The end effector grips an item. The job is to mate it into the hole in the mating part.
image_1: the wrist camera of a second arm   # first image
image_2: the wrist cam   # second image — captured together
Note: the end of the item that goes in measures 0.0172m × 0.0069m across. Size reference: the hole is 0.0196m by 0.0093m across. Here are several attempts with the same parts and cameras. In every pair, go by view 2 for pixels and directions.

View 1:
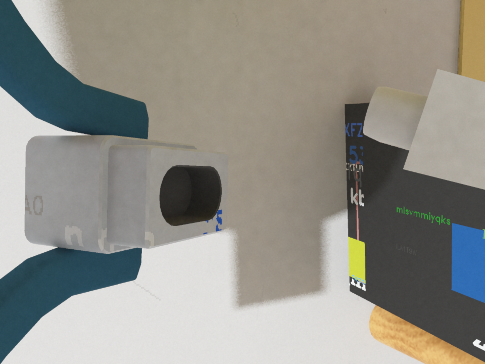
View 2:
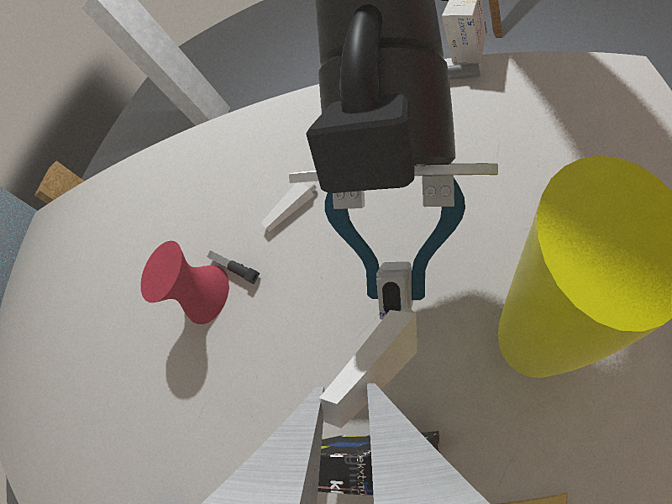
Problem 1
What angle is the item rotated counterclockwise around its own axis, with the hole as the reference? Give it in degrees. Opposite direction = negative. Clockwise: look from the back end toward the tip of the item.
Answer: 0.0
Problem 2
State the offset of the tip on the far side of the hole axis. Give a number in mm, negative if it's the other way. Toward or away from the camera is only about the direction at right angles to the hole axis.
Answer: -3.7
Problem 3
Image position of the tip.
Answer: (409, 324)

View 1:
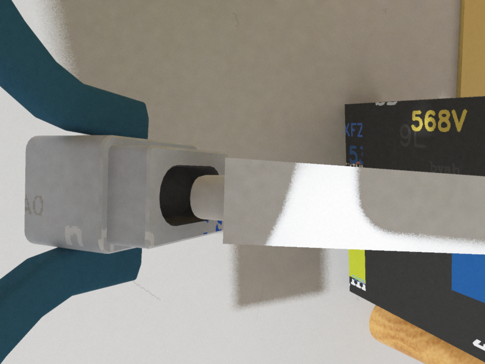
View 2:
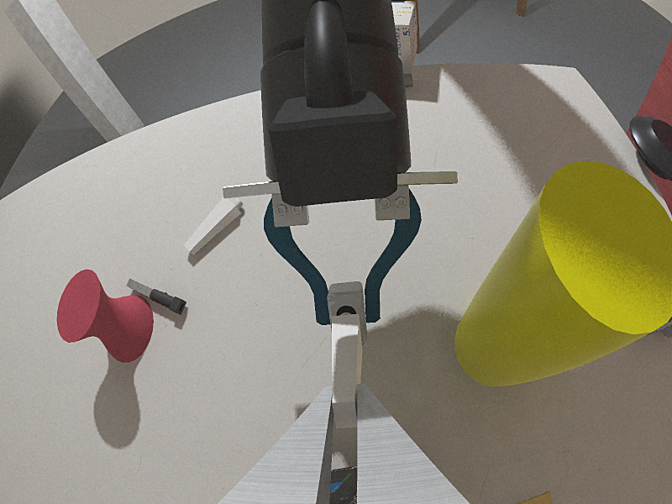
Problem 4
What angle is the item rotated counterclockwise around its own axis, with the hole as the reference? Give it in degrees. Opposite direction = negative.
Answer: 0.0
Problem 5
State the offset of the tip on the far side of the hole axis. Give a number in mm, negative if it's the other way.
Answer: 0.0
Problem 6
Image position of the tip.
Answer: (347, 328)

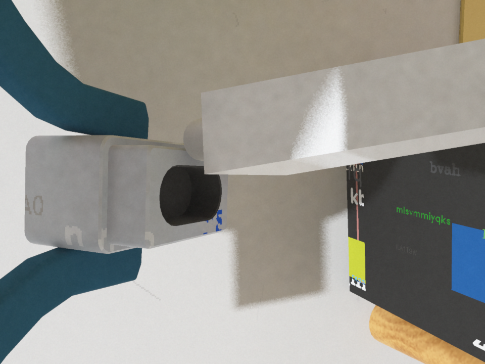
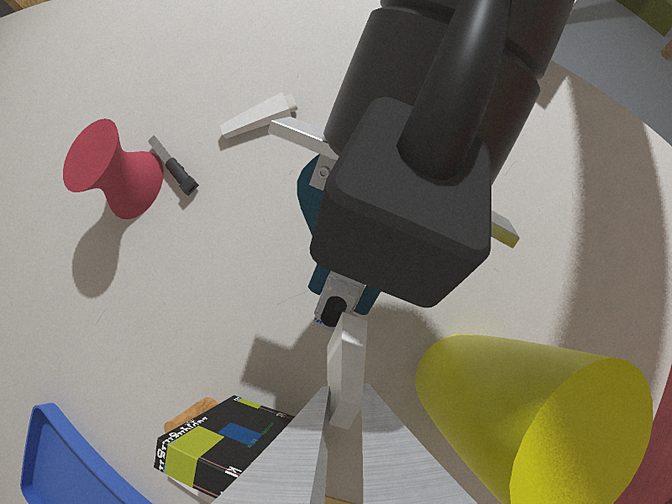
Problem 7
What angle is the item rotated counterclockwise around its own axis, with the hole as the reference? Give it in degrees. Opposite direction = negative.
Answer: -0.8
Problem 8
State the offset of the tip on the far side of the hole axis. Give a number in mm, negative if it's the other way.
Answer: 4.0
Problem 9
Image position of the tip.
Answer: (347, 328)
